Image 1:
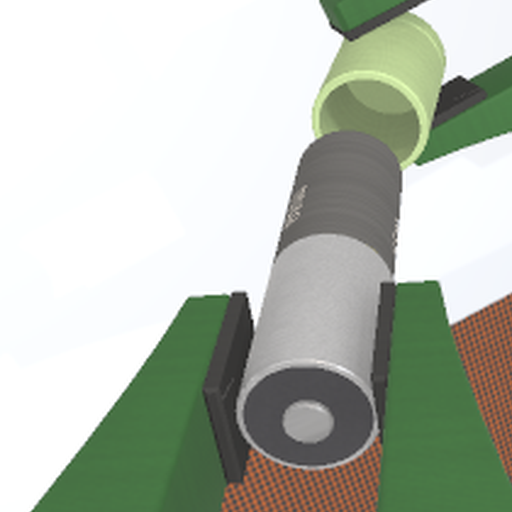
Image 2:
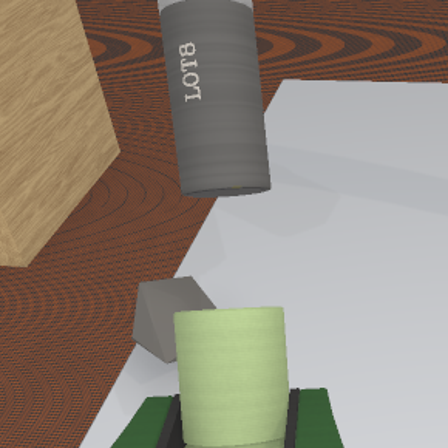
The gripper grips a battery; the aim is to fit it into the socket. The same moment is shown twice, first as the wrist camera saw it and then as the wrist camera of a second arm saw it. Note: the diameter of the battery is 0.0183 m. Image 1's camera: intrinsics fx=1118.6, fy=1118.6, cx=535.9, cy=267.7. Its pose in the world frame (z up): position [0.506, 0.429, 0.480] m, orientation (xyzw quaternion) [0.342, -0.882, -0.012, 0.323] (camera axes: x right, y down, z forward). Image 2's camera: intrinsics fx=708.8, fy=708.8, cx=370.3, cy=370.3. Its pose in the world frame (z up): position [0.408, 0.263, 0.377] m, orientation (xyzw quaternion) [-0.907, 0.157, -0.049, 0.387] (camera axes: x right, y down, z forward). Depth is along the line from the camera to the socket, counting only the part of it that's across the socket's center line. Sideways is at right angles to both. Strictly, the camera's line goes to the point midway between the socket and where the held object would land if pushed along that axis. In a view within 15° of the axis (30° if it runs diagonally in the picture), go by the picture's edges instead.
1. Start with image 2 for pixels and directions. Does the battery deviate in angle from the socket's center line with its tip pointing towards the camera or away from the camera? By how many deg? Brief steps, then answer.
Tip at [227, 193]
30 mm back along its center line: [209, 39]
If it were straight, that would be at [216, 43]
The difference has a component of 4.8 px towards the camera
At about 1.92 px/mm, that's 4.8 / 1.92 = 2.5 mm
Its rear end leans asin(2.5 / 30) = 5° that way, so its tip points away from the camera
So: away, 5°
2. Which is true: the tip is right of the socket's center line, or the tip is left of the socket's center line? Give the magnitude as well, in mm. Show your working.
Tip at [227, 193], socket at [229, 309]
Gap along the axis ≈ 23.9 mm
Pushed straight in, it lands at [235, 308]
Its miss has a component of 6.5 px right
Scale that way ≈ 4.83 px/mm
Offset = 6.5 / 4.83 = 1.3 mm
So: right, 1.3 mm
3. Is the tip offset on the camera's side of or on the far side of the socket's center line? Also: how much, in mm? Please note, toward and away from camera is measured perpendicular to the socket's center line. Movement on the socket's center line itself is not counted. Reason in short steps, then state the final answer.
Image 2: tip at [227, 193], socket at [229, 309]
Image 1: tip at [350, 176], socket at [369, 125]
Let g be the gap along the axis, d the offset away from image 2's camera, and s the offset to the right in image 2
s ≈ 1.3 mm
In image 2 it looks 23.9 mm out along the axis: 1.0 g - 0.02 d = 23.9
In image 1 it looks 9.5 mm out along the axis: 0.47 g + 0.71 d - 0.52 s = 9.5
Solving: g = 23.9 mm, d = -1.5 mm
So: camera's side, 1.5 mm
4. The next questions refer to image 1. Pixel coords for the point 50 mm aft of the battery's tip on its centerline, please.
[320, 347]
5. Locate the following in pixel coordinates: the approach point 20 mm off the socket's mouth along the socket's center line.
[351, 175]
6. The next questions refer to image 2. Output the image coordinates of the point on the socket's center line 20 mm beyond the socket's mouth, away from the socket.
[222, 213]
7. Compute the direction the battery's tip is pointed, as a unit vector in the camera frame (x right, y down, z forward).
[0.08, 0.98, 0.17]
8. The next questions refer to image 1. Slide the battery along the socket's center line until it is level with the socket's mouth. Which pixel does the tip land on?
[372, 116]
